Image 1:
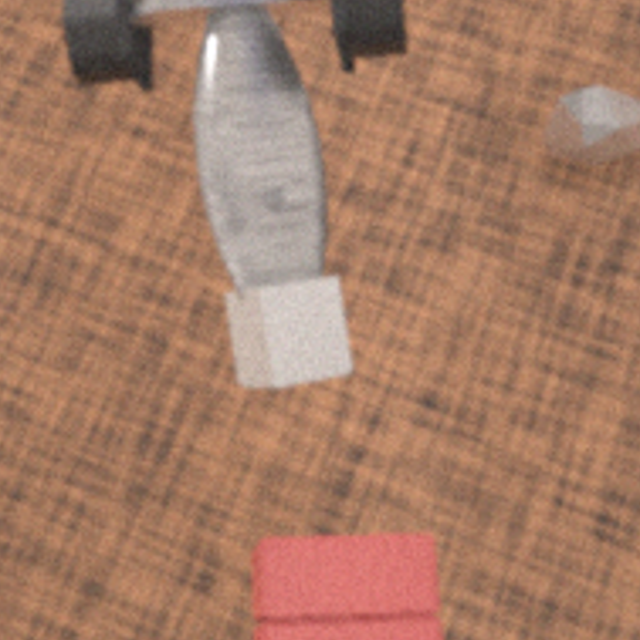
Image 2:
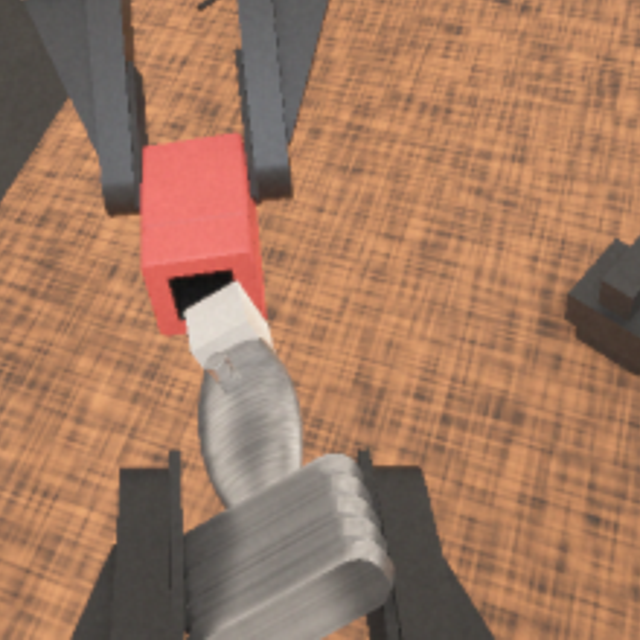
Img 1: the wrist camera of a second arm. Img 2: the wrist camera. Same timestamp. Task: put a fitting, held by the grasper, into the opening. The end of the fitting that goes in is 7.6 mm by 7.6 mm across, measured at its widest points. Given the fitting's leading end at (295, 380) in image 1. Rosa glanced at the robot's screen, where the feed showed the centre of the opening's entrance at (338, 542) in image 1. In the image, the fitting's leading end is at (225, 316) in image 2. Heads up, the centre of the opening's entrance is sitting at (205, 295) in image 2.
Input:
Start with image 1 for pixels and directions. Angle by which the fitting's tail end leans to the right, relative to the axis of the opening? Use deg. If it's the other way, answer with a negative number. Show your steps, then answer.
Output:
Tip at (295, 380)
30 mm back along its center line: (243, 46)
If it were straight, that would be at (278, 66)
The difference has a component of 32.4 px to the left
At about 10.83 px/mm, that's 32.4 / 10.83 = 3.0 mm
Its tail end leans asin(3.0 / 30) = 6° that way, so its tip points to the right
=> -6
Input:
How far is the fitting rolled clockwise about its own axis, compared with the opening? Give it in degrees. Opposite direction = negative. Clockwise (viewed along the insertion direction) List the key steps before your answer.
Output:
Across its tip, its midline runs from (256, 387) to (333, 373)
Matched to the opening, that would run from (252, 387) to (337, 373)
So it's rolled about 20° anticlockwise
=> -20
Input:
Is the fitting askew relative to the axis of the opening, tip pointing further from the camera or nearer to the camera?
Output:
Further
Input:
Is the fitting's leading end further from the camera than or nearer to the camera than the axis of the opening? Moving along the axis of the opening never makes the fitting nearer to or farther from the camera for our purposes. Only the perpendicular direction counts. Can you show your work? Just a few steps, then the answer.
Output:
Image 1: tip at (295, 380), opening at (338, 542)
Image 2: tip at (225, 316), opening at (205, 295)
Let g be the gap along the axis, d the offset away from image 1's camera, and s the offset to the right in image 1
s ≈ -3.0 mm
In image 1 it looks 13.7 mm out along the axis: 1.0 g - 0.07 d = 13.7
In image 2 it looks 2.6 mm out along the axis: 0.76 g + 0.65 d + 0.03 s = 2.6
Solving: g = 12.9 mm, d = -11.0 mm
=> Nearer
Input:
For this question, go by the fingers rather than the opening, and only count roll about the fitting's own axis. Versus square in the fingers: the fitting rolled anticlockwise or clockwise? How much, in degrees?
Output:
Anticlockwise, 32°
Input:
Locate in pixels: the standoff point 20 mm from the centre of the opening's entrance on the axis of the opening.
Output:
(325, 326)
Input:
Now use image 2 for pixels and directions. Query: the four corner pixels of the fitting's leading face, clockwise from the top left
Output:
(184, 309), (236, 279), (267, 322), (215, 352)
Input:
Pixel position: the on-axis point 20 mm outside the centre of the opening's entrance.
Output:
(210, 423)
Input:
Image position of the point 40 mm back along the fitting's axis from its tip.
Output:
(281, 573)
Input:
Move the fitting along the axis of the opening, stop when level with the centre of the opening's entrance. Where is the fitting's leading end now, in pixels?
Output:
(221, 237)
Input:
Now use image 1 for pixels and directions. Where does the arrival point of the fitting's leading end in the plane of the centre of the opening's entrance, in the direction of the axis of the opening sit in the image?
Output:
(303, 533)
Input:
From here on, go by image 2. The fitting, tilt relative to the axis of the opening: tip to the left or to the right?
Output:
Left
